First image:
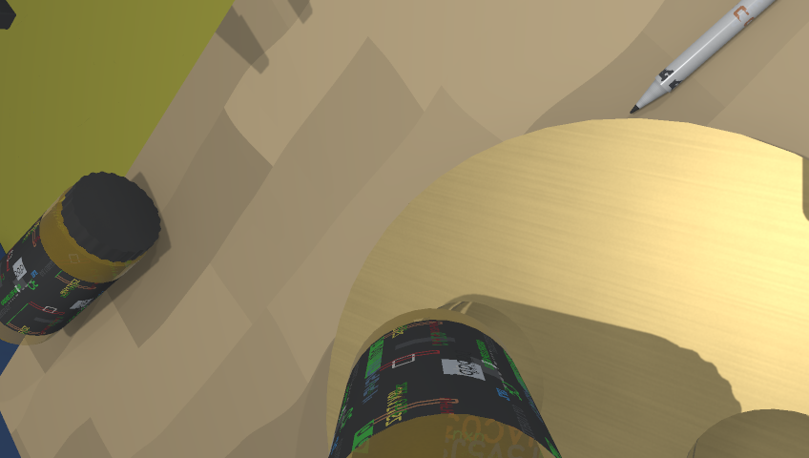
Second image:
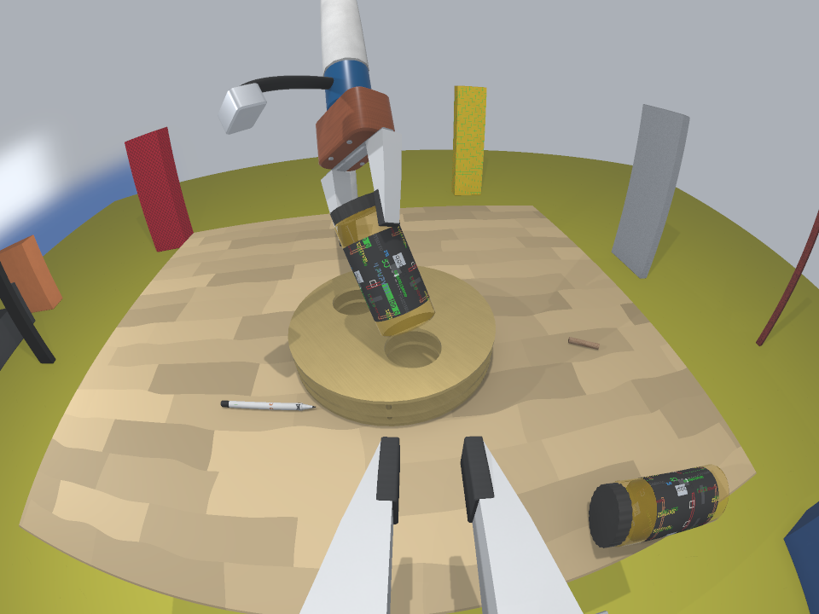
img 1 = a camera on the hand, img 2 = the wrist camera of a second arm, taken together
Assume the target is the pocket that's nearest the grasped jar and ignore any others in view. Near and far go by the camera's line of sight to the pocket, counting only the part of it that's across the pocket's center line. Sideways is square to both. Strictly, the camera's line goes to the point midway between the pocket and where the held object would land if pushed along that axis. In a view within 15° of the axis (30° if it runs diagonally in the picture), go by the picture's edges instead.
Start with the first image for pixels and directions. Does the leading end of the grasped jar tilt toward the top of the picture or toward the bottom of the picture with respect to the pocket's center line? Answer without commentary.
Up
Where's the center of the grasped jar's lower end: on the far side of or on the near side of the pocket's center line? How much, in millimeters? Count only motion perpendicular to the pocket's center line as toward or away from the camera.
3.7 mm to the near side
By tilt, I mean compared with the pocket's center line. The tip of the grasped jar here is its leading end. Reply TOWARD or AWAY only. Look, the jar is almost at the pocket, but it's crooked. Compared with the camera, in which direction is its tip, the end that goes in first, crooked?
AWAY
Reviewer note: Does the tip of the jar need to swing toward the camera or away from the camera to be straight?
The tip needs to swing 27° toward the camera.
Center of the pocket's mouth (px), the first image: (469, 379)
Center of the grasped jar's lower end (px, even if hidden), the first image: (432, 389)
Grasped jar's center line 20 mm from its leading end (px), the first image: (435, 413)
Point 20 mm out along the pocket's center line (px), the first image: (443, 391)
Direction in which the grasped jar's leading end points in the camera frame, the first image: [0.00, -0.12, 0.99]
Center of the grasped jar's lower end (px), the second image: (408, 324)
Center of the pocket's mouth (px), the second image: (412, 346)
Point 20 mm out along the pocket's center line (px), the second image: (412, 332)
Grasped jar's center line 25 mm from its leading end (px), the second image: (398, 300)
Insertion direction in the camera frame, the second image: [0.01, 0.80, 0.61]
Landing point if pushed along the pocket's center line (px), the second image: (409, 347)
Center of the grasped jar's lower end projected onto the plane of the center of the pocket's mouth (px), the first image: (475, 370)
